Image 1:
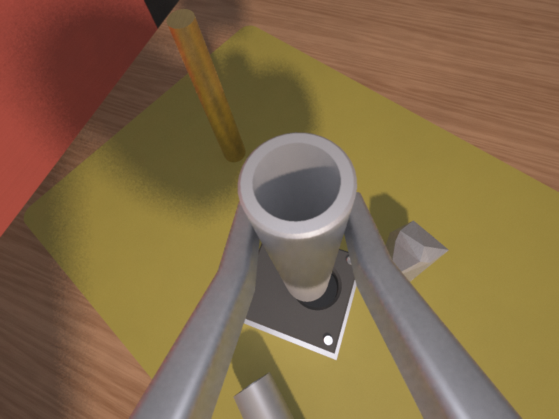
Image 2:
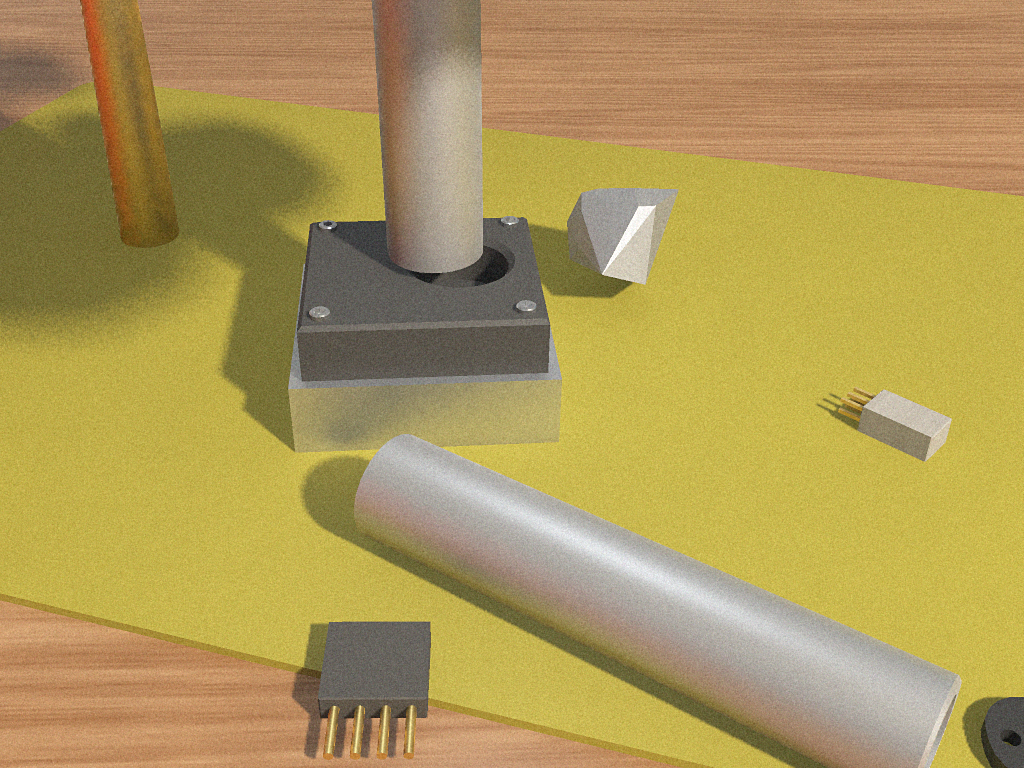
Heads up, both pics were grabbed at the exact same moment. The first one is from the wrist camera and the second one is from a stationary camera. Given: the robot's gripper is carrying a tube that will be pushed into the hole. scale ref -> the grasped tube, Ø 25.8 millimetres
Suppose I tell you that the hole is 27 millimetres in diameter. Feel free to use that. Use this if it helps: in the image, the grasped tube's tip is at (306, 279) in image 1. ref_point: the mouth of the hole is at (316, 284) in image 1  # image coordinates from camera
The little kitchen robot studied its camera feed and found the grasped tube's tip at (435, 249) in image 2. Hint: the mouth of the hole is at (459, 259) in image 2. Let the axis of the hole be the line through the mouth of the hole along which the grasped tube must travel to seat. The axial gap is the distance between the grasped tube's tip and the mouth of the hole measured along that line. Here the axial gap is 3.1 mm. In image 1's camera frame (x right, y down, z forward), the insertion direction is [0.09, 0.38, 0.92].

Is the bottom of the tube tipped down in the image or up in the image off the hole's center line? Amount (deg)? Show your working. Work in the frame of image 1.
Bottom at (306, 279)
50 mm back along its center line: (304, 261)
If it were straight, that would be at (306, 260)
The difference has a component of 0.1 px down in the image
At about 2.19 px/mm, that's 0.1 / 2.19 = 0.0 mm
Its back end leans asin(0.0 / 50) = 0° that way
So: 0°
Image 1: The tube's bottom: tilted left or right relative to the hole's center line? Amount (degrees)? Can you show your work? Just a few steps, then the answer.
Bottom at (306, 279)
50 mm back along its center line: (304, 261)
If it were straight, that would be at (306, 260)
The difference has a component of 1.4 px left
At about 2.22 px/mm, that's 1.4 / 2.22 = 0.6 mm
Its back end leans asin(0.6 / 50) = 1° that way, so its bottom points right
So: right, 1°
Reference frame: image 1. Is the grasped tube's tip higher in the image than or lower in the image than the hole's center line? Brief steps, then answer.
Bottom at (306, 279), hole at (316, 284)
Gap along the axis ≈ 3.1 mm
Pushed straight in, it lands at (306, 280)
Its miss has a component of 4.1 px up in the image
Scale that way ≈ 1.66 px/mm
Offset = 4.1 / 1.66 = 2.5 mm
So: higher
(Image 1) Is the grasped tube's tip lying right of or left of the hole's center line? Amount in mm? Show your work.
Bottom at (306, 279), hole at (316, 284)
Gap along the axis ≈ 3.1 mm
Pushed straight in, it lands at (306, 280)
Its miss has a component of 9.7 px left
Scale that way ≈ 1.64 px/mm
Offset = 9.7 / 1.64 = 5.9 mm
So: left, 5.9 mm
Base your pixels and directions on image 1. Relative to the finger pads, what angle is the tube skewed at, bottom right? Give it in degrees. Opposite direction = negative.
+1
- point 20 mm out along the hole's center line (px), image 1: (317, 278)
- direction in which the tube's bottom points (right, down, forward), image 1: [0.10, 0.38, 0.92]
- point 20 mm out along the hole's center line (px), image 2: (458, 192)
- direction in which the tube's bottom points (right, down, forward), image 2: [0.00, 0.82, 0.57]
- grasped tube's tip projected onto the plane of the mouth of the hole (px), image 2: (435, 259)
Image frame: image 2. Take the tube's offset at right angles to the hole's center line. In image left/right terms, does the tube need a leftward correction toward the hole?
No
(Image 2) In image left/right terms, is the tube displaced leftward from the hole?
Yes
